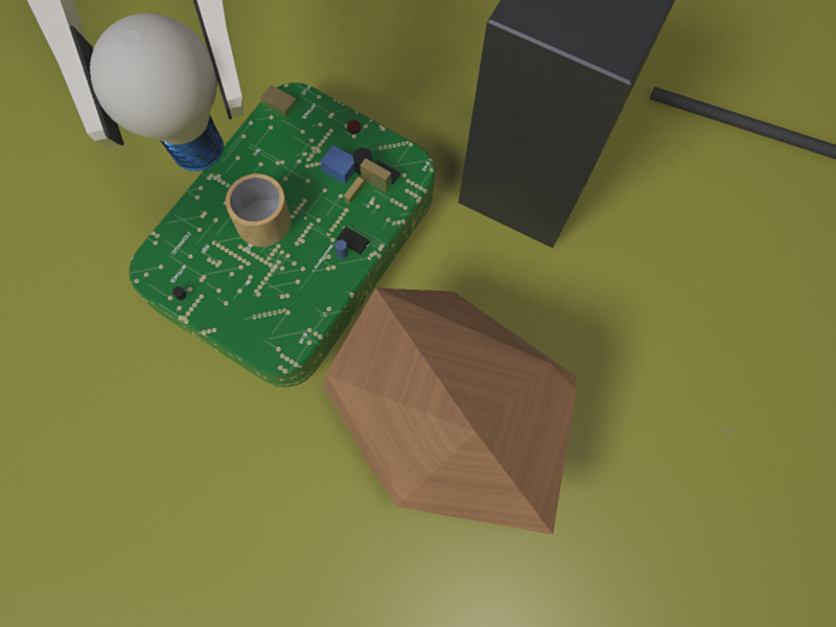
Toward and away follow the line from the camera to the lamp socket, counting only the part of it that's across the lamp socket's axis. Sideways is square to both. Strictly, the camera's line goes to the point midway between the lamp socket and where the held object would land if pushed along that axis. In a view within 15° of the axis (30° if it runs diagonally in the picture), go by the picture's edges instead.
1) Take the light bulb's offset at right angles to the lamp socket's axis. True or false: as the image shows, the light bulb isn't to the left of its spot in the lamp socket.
False

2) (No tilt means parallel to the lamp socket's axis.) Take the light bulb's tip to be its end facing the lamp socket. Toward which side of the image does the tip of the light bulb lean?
Right
